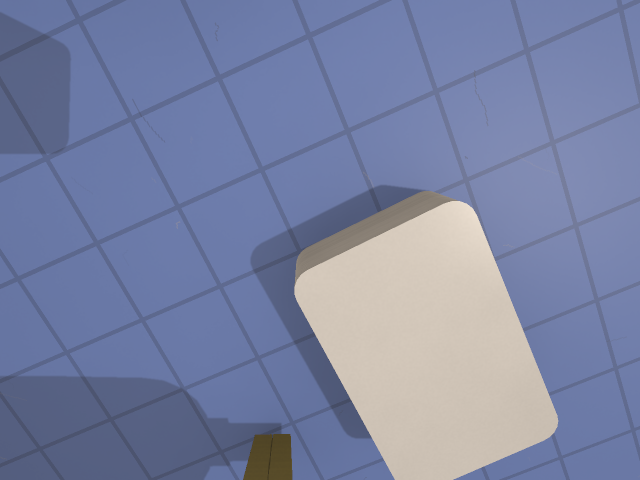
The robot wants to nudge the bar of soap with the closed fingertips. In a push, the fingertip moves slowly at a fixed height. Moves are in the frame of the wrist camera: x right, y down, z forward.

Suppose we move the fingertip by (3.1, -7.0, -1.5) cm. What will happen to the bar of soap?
It slides, and turns clockwise by about 35° (seen from above).
